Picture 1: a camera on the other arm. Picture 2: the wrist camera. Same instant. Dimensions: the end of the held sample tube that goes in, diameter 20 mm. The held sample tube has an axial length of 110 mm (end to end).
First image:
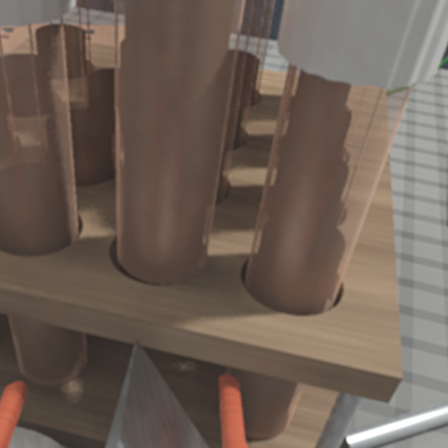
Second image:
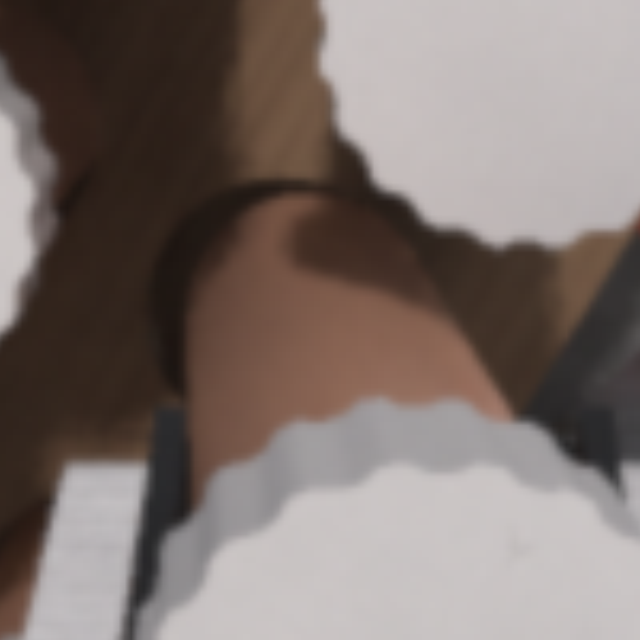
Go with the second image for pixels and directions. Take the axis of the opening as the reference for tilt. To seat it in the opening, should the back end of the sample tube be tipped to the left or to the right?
left
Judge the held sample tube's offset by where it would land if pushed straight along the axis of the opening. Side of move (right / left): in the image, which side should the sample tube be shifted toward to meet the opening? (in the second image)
Left
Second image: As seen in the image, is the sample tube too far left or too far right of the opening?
Too far right
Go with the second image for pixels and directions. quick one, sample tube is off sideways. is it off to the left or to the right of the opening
to the right
